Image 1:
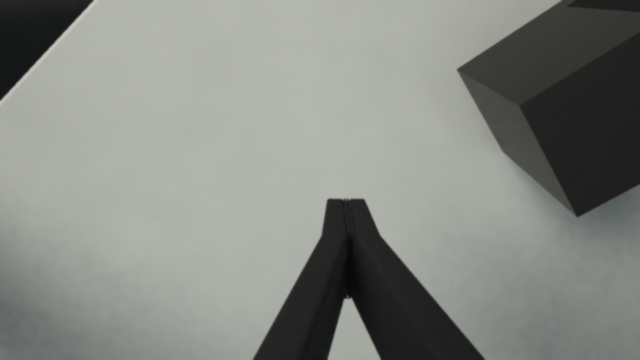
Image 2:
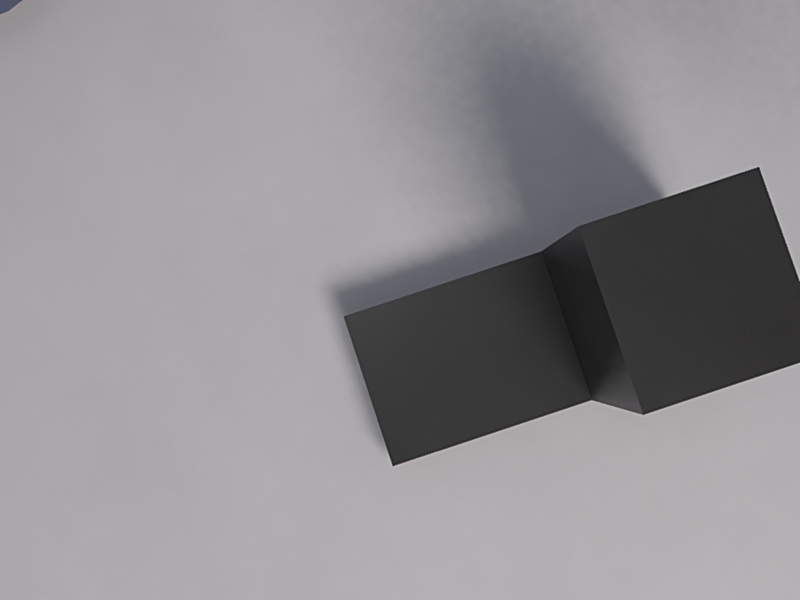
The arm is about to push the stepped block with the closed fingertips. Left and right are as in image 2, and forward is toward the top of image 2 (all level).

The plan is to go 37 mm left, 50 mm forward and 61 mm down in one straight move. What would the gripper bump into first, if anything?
Nothing
